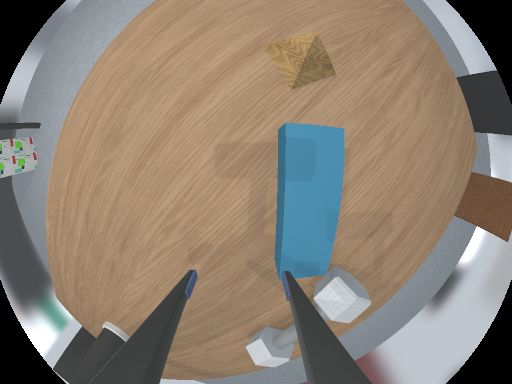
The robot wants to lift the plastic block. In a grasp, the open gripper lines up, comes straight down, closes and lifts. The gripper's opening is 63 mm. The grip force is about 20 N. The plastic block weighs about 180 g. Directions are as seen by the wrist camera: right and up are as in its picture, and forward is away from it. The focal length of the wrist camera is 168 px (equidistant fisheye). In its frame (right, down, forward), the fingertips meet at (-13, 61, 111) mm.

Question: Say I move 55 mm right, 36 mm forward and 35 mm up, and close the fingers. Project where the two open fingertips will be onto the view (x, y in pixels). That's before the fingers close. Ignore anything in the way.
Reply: (268, 221) and (333, 218)

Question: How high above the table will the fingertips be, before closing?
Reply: 10 mm

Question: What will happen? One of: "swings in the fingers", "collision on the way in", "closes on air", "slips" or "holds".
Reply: holds

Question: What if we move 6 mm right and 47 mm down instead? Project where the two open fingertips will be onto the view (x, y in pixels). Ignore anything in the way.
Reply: (210, 319) and (285, 319)

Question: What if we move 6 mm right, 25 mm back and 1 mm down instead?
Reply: (193, 292) and (297, 292)
